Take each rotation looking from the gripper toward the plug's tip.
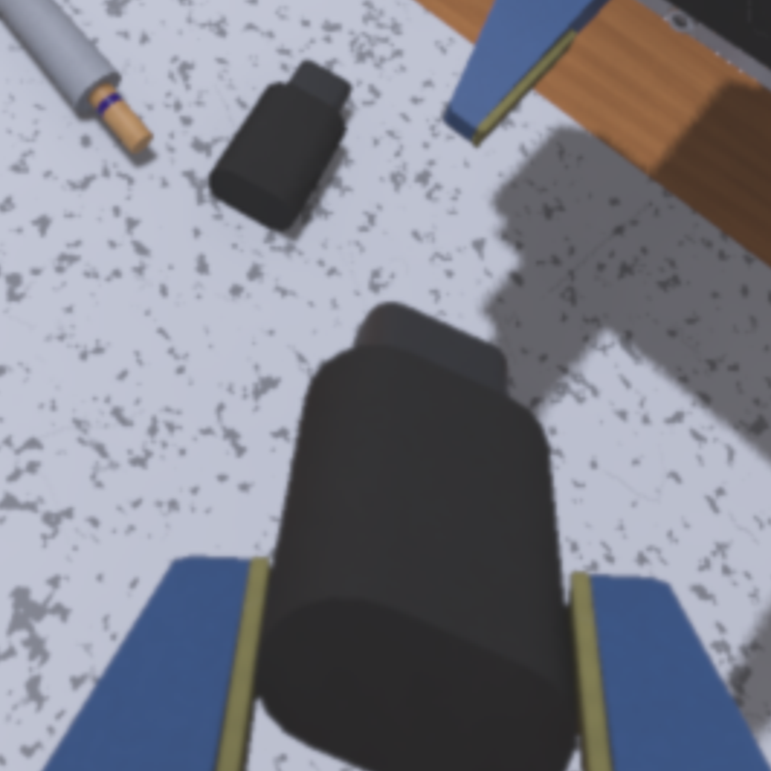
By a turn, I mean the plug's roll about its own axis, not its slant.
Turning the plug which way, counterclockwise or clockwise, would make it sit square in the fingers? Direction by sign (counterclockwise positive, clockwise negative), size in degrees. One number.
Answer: 25

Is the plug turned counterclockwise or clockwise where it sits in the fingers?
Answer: clockwise
